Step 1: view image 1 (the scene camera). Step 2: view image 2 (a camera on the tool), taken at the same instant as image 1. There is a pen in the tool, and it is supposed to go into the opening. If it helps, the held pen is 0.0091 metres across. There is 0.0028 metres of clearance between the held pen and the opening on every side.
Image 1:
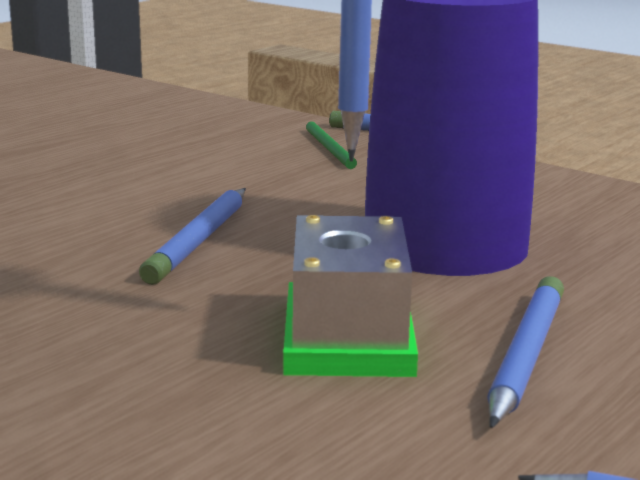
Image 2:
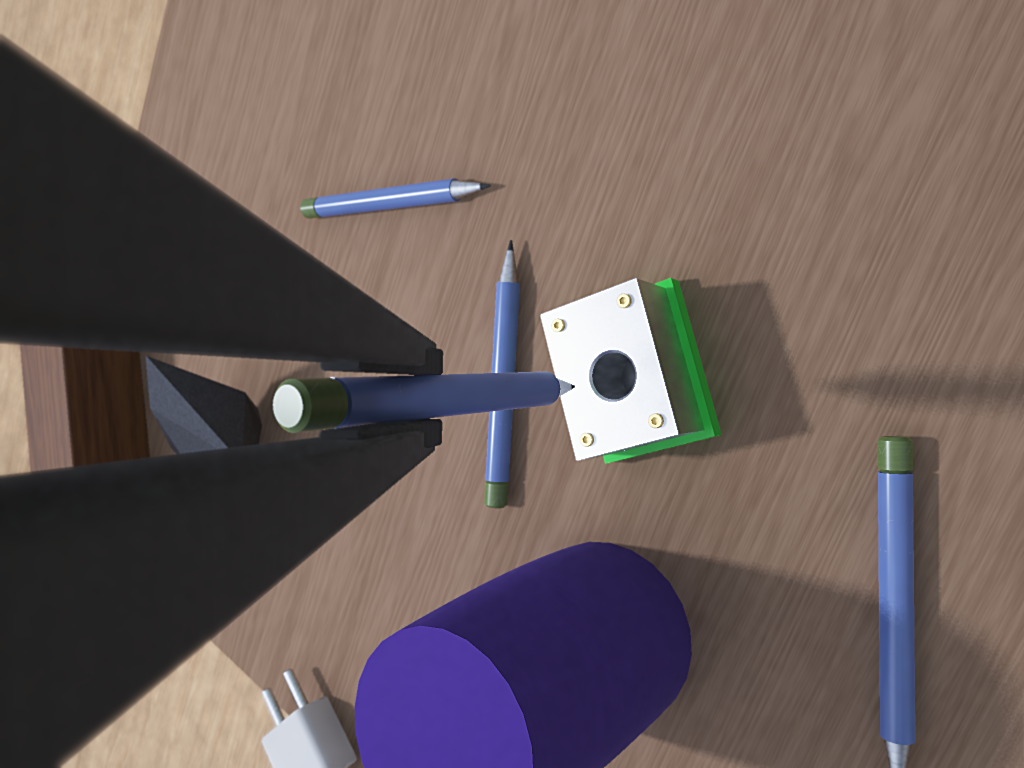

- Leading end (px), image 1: [351, 161]
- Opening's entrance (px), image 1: [345, 239]
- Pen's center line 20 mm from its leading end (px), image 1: [353, 97]
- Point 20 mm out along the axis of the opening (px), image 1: [346, 179]
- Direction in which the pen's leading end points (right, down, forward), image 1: [-0.02, 0.95, 0.32]
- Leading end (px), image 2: [574, 386]
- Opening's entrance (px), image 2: [612, 375]
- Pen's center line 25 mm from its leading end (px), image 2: [528, 389]
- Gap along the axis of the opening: 25 mm
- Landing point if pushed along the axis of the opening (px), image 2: [610, 386]
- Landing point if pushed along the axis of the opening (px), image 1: [349, 236]

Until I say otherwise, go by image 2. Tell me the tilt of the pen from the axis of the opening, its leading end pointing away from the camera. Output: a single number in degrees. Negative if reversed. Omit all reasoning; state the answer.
0

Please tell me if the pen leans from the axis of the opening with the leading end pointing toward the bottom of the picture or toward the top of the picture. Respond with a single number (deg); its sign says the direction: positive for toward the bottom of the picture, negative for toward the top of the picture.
-2

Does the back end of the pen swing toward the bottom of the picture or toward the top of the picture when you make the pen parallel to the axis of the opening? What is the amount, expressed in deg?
Up, 2°

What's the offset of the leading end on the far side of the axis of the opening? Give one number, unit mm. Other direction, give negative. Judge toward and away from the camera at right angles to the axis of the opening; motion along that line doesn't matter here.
0

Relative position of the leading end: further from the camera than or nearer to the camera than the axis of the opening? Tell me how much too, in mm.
0 mm
